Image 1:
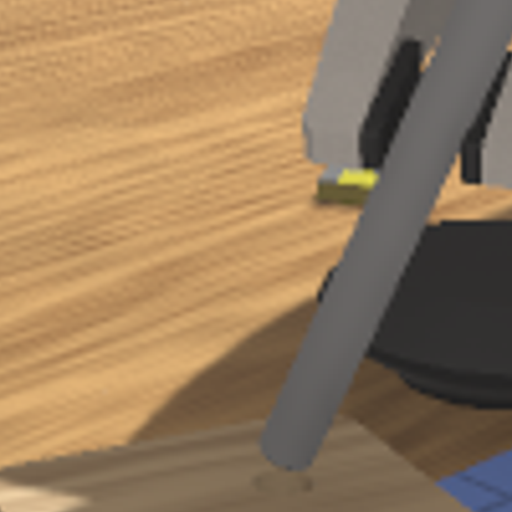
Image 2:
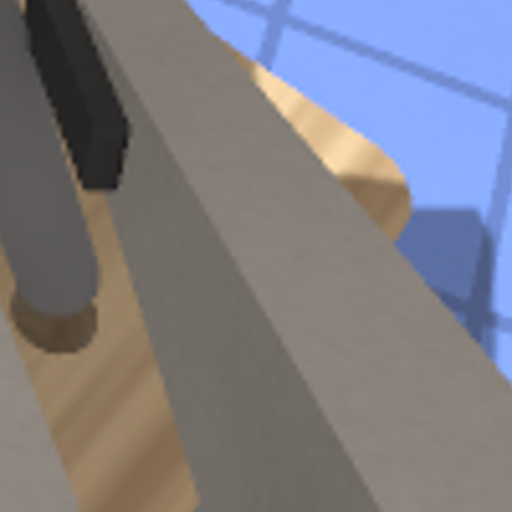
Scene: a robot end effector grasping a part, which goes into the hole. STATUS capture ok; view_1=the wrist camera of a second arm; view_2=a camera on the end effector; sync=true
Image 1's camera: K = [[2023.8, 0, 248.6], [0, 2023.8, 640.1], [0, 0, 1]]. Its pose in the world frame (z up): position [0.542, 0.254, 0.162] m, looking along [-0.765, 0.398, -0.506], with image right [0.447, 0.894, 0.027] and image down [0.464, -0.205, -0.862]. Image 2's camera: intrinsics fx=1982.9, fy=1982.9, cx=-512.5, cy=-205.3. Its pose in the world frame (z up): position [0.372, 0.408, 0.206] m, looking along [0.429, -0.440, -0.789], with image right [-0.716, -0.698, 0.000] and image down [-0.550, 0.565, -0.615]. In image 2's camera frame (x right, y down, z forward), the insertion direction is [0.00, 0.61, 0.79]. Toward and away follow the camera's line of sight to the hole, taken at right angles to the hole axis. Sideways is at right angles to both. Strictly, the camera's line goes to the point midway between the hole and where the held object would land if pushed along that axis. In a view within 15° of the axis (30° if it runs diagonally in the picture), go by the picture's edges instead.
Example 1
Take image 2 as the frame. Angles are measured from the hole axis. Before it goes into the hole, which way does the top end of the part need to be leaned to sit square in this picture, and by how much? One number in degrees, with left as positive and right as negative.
-18°
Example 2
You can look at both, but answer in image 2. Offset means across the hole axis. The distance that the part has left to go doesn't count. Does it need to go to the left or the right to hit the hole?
right
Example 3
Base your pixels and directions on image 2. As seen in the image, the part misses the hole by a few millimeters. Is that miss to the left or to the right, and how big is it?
To the left, 1 mm
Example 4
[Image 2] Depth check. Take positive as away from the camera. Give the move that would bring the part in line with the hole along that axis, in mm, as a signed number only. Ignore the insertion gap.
-1
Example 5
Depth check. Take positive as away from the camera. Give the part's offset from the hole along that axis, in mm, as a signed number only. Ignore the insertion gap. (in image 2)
+1
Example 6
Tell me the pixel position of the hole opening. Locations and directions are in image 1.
(283, 482)
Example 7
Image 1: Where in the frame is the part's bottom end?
(283, 455)
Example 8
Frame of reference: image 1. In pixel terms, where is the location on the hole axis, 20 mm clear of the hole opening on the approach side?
(291, 290)
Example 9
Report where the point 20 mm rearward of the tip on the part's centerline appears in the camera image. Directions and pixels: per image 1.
(362, 285)
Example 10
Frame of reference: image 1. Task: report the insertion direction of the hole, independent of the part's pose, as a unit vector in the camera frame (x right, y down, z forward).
[-0.03, 0.86, 0.51]
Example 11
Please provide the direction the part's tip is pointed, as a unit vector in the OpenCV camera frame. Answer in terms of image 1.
[-0.35, 0.73, 0.59]
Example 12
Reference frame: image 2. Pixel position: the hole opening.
(54, 313)
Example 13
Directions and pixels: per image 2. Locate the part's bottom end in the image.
(59, 279)
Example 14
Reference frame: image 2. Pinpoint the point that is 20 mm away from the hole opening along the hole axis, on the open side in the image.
(126, 181)
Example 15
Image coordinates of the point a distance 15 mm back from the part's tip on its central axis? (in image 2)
(25, 180)
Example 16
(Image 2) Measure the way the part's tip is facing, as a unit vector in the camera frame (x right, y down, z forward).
[0.35, 0.60, 0.72]
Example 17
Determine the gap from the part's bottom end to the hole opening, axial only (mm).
3 mm
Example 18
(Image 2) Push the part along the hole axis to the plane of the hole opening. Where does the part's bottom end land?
(48, 299)
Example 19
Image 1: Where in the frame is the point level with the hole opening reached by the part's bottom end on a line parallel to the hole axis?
(282, 487)
